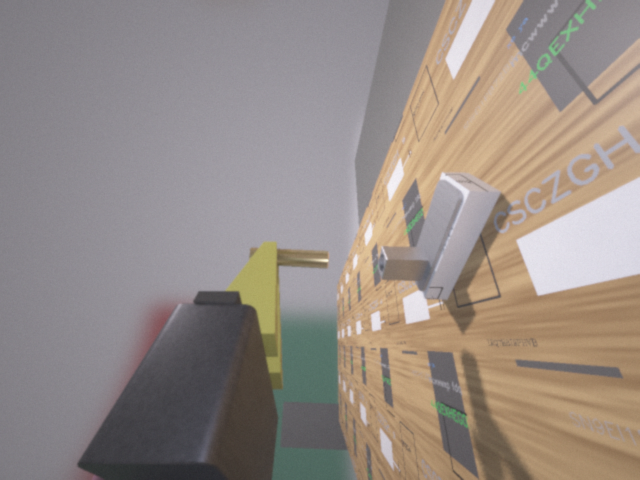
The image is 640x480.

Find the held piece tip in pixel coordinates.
(328, 260)
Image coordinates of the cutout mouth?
(381, 262)
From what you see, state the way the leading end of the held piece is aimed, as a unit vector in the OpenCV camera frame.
[0.99, 0.04, -0.13]
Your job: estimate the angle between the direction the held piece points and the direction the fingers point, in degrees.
97 degrees
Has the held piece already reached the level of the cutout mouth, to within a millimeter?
No
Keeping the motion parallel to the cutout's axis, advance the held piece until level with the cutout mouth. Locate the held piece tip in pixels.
(377, 261)
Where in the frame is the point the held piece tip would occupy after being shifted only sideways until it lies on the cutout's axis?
(328, 261)
